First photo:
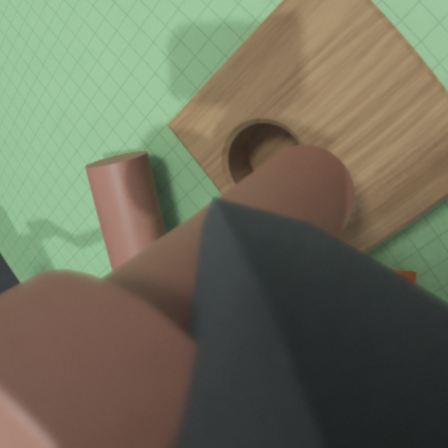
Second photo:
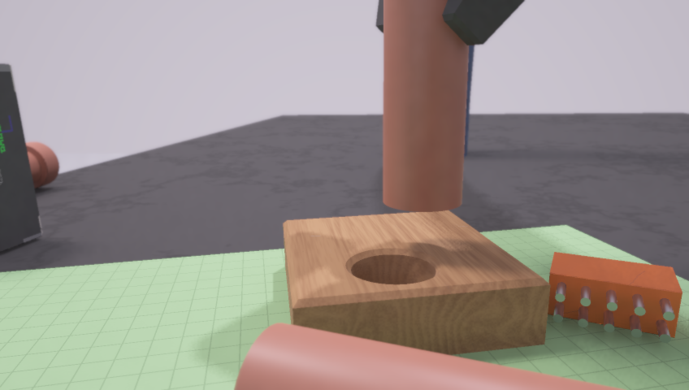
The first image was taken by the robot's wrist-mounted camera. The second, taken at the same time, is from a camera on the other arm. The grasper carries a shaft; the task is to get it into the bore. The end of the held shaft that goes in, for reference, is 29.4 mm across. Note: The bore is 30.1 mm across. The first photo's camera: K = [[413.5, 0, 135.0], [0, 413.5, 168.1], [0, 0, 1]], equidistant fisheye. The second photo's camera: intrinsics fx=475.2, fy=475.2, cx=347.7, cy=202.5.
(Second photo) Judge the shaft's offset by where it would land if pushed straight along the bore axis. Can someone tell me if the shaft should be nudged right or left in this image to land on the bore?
It should be nudged left.
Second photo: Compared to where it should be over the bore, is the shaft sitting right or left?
right
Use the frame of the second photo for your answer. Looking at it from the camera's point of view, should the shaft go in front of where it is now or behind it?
front
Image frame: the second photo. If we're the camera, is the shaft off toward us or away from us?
away from us
